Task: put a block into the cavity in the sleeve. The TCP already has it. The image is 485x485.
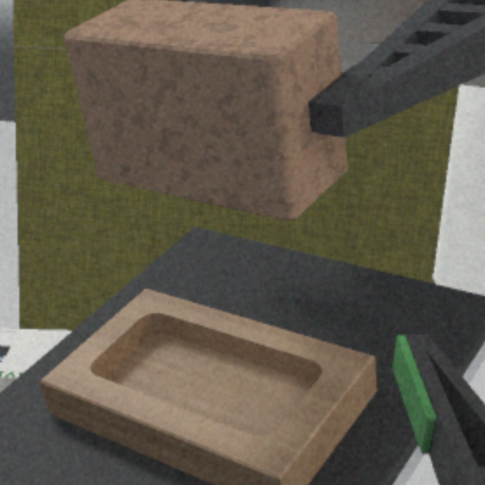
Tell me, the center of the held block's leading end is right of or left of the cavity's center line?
right
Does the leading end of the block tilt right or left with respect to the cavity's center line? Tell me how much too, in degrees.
0°
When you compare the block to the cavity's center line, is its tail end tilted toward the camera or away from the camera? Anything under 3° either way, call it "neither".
neither
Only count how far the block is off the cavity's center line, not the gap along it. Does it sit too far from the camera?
No.
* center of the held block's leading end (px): (218, 174)
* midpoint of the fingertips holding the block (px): (197, 101)
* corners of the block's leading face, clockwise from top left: (98, 178), (158, 136), (347, 169), (292, 222)
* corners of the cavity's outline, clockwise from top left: (82, 370), (150, 309), (329, 365), (267, 441)
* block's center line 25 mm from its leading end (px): (194, 27)
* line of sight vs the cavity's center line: 51°
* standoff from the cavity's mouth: 43 mm
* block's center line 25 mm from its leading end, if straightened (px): (194, 27)
